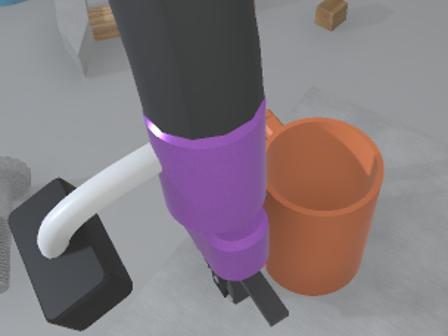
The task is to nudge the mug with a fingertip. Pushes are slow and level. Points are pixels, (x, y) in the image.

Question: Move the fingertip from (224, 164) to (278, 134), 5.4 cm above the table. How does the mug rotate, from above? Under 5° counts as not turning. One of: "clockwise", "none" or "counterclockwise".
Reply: clockwise
